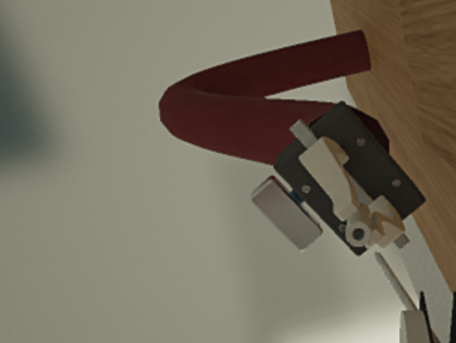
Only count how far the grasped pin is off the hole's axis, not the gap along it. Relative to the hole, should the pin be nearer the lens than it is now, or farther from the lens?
Farther
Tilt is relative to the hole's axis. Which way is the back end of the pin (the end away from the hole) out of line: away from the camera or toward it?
Away from the camera
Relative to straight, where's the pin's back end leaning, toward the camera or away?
It's leaning away from the camera.
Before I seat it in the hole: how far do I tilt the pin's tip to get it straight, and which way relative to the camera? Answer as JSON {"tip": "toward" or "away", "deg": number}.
{"tip": "away", "deg": 1.8}
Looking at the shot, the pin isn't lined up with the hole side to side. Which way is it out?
Right
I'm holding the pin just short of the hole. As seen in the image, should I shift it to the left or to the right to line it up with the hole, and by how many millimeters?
To the left, 6.3 mm
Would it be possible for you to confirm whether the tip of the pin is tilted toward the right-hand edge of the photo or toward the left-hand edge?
It is tilted toward the left-hand edge.
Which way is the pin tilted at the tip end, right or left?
Left
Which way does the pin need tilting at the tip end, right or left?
Right
